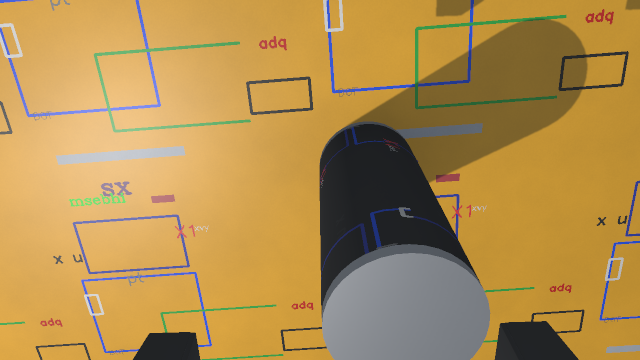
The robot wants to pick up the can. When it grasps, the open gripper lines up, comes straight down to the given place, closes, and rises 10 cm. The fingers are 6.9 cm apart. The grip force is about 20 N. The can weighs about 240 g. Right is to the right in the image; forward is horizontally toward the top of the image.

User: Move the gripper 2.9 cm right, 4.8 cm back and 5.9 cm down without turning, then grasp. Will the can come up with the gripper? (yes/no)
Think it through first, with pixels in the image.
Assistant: Open fingertips: (321, 339) and (501, 333)
Their height above the table: 11.0 cm
Way in: clear.
The fingers overlap it by 2.4 cm from their tips.
They meet a corner or a slope.
That's too steep for friction to hold.
Answer: no
